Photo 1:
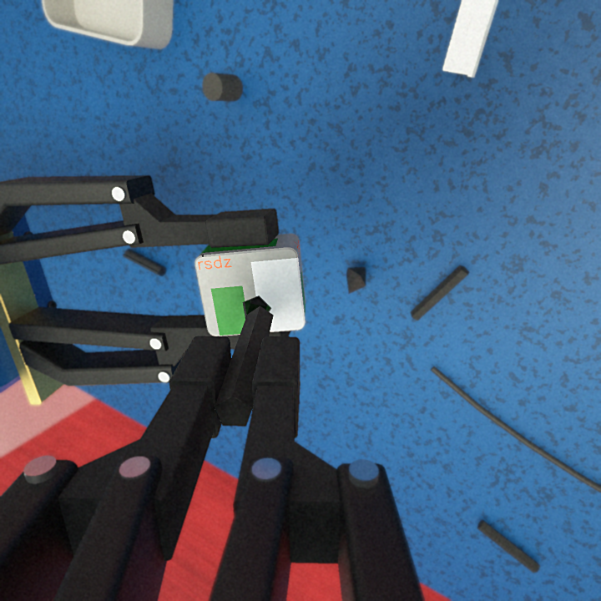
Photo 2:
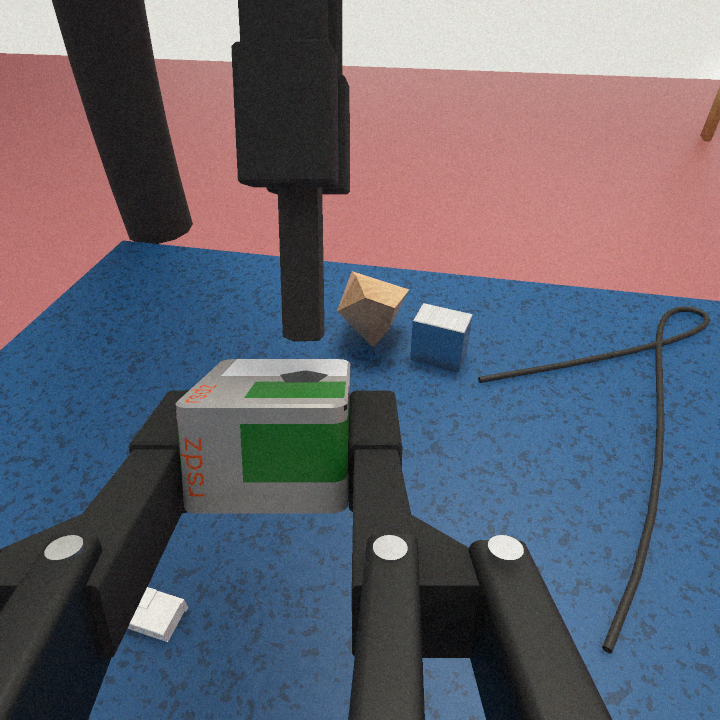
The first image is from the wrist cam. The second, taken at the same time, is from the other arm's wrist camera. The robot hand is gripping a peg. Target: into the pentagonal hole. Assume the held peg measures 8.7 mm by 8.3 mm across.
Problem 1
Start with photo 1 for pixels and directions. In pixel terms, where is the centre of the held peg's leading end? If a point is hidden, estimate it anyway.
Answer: (260, 318)

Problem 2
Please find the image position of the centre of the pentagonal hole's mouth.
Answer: (256, 309)

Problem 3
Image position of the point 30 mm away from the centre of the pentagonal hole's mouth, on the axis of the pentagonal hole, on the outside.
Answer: (243, 351)

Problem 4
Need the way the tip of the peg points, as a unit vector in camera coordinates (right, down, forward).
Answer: [0.03, -0.37, 0.93]

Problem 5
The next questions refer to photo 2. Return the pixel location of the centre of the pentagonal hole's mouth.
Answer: (303, 376)

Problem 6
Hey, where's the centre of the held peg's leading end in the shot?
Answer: (304, 337)

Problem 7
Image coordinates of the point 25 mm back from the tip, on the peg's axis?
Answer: (301, 211)

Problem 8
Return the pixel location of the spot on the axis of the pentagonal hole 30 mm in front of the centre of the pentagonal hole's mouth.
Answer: (299, 224)

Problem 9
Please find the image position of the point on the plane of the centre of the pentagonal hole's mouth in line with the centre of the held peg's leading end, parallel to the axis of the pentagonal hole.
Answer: (305, 373)

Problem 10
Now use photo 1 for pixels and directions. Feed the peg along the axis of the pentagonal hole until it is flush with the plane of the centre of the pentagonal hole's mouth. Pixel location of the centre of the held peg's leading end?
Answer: (263, 309)

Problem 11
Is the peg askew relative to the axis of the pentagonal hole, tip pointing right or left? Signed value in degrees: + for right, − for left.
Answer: 0

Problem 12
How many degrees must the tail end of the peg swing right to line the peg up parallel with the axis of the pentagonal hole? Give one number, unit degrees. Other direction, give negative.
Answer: 0

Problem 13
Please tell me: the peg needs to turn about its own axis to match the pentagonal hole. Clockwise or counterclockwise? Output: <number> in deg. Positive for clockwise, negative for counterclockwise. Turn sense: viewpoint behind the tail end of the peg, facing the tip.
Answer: +12

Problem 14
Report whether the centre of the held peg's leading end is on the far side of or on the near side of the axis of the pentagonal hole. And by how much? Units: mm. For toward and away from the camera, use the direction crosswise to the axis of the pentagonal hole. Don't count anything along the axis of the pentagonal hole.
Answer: Near side, 1 mm

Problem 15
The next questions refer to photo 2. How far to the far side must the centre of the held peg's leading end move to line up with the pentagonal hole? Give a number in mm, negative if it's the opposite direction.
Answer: -2

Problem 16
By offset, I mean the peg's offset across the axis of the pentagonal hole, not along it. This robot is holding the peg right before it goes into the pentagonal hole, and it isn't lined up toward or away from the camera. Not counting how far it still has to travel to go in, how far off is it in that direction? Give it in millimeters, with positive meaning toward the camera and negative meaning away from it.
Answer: -2 mm
